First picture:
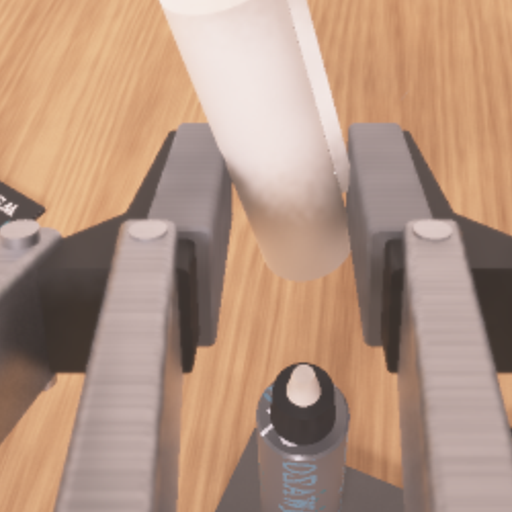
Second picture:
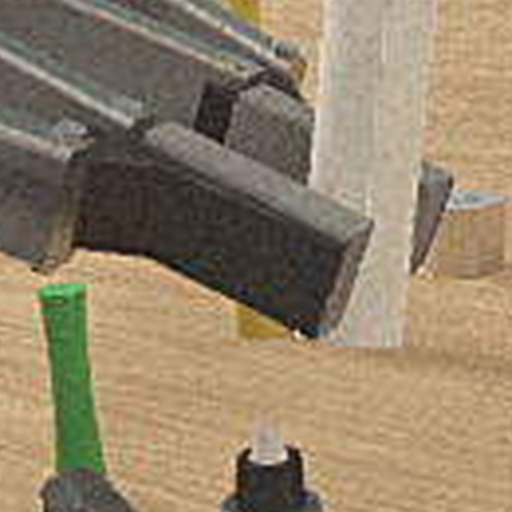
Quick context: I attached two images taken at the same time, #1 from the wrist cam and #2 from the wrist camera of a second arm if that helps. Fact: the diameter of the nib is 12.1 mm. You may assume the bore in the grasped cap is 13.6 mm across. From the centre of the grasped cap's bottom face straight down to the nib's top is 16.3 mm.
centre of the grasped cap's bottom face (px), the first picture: (307, 244)
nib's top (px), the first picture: (303, 374)
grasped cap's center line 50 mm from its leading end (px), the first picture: (226, 7)
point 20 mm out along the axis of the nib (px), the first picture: (305, 306)
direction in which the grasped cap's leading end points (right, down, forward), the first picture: [0.23, 0.74, 0.63]
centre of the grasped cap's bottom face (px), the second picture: (347, 341)
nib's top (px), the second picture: (267, 426)
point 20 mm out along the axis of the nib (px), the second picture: (261, 306)
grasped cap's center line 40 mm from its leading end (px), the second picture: (375, 65)
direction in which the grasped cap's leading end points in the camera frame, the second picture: [-0.06, 0.95, 0.29]
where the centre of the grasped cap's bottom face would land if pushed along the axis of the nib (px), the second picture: (349, 440)
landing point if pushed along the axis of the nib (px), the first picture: (306, 299)
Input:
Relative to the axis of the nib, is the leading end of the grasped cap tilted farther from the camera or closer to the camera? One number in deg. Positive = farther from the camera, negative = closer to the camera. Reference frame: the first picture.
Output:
-0.6
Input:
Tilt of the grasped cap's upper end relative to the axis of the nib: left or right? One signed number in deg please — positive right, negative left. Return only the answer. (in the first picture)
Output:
-13.3
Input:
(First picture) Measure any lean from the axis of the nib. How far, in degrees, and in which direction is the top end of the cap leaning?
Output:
13.3° to the left
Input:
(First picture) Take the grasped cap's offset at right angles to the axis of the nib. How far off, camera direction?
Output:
15 mm too far from the camera.
